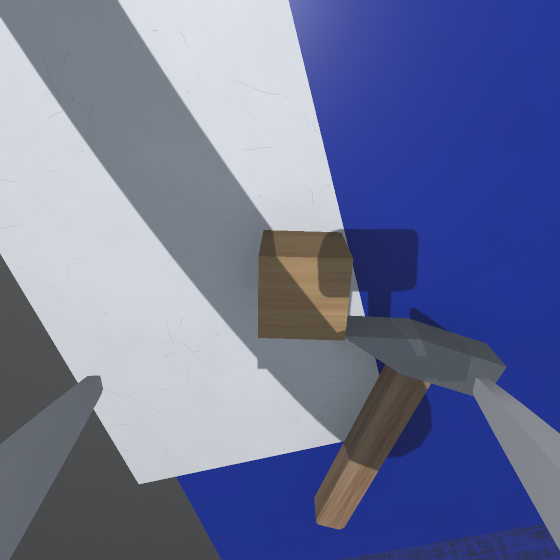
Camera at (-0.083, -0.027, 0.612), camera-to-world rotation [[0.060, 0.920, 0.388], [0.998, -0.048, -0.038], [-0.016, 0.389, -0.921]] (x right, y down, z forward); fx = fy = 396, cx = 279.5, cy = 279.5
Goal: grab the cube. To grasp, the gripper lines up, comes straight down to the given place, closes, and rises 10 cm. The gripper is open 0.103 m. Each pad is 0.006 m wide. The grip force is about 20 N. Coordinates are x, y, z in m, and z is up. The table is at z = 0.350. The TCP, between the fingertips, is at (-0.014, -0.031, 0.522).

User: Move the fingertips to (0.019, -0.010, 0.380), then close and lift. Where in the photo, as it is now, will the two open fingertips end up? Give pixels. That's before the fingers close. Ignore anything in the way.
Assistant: (242, 284) and (404, 284)

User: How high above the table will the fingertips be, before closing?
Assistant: 0.030 m

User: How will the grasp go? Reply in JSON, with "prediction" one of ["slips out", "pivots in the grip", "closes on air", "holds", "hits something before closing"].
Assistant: {"prediction": "holds"}

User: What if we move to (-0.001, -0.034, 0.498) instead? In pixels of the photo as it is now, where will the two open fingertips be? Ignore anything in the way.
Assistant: (132, 369) and (430, 370)
